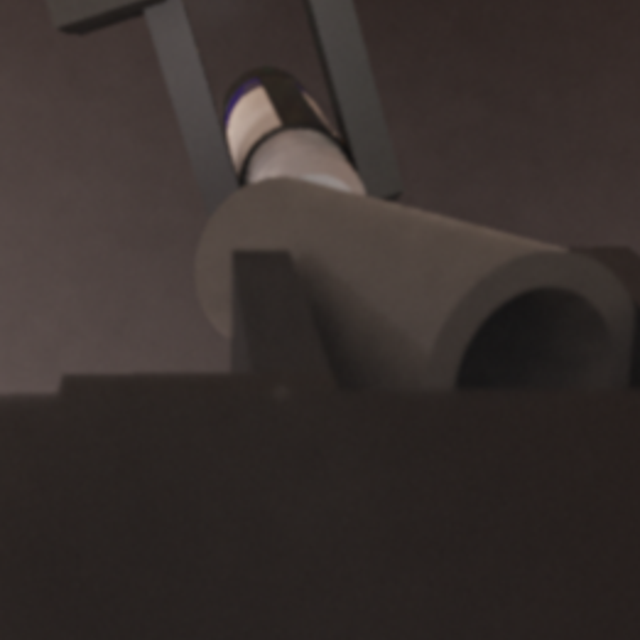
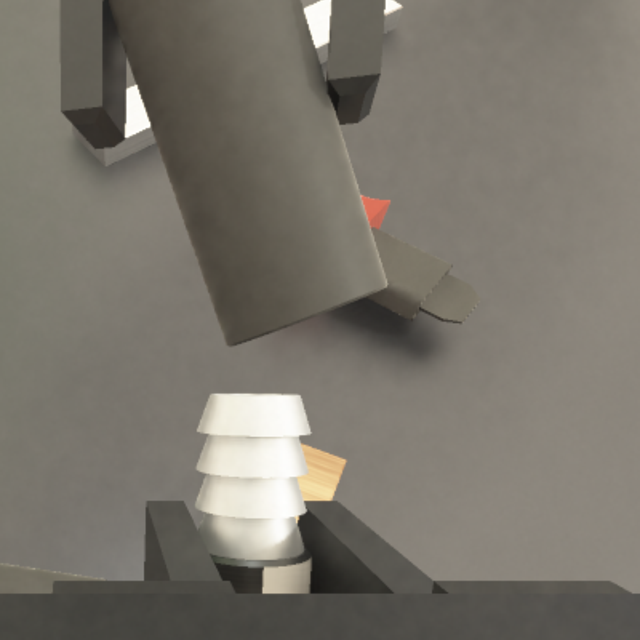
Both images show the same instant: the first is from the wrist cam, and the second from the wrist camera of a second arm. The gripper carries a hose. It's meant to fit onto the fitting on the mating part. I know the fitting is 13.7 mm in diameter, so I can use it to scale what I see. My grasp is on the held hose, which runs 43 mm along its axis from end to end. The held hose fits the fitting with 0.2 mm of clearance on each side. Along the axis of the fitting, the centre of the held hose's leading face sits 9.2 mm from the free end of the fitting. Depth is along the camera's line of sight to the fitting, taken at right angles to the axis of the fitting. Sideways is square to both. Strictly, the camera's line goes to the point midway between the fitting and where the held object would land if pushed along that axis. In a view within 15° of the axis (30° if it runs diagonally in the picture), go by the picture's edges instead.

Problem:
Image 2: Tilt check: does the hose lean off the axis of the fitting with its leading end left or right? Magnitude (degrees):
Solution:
right, 20.6 degrees
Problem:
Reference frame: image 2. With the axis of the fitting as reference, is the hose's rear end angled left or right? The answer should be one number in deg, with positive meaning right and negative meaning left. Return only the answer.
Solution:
-20.6
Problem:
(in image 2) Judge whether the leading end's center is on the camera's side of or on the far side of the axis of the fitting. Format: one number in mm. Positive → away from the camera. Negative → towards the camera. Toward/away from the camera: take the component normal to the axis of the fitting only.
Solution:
+2.3
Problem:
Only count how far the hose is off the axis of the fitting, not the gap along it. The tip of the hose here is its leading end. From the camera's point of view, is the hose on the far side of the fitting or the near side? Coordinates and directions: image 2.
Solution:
The far side
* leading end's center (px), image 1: (275, 263)
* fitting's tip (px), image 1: (314, 218)
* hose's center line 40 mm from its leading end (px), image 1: (506, 368)
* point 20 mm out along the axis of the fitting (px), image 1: (339, 273)
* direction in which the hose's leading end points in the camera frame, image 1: [-0.35, -0.21, 0.91]
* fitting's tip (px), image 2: (254, 394)
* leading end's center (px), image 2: (304, 318)
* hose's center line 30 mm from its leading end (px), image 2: (222, 67)
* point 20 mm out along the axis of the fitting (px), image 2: (262, 222)
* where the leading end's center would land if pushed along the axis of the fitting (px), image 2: (300, 394)
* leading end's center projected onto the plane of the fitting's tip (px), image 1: (268, 239)
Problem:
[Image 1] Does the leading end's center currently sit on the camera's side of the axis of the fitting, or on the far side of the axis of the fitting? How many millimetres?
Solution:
far side, 0.4 mm
